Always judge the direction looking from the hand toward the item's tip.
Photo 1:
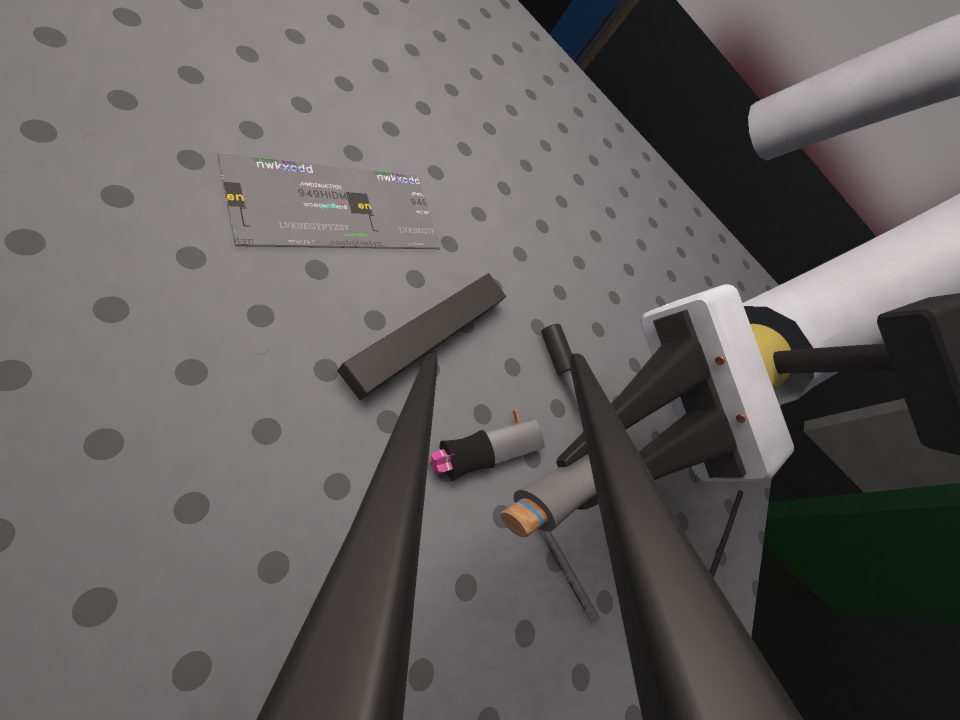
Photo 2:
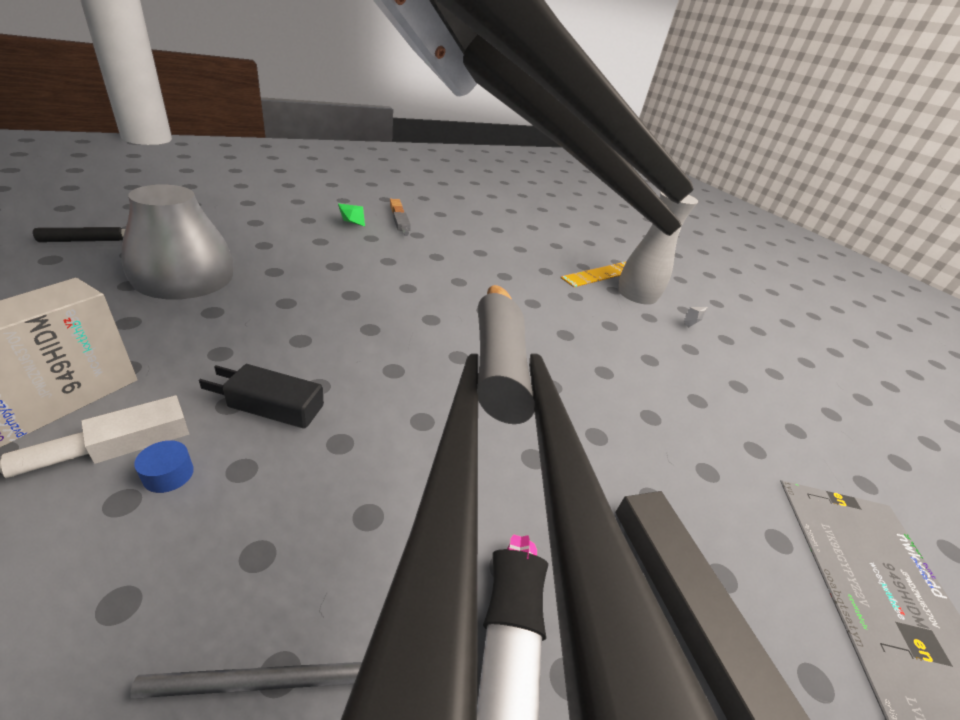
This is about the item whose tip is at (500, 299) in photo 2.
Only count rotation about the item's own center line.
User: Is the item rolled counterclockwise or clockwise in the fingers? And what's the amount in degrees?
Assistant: Counterclockwise, 31°
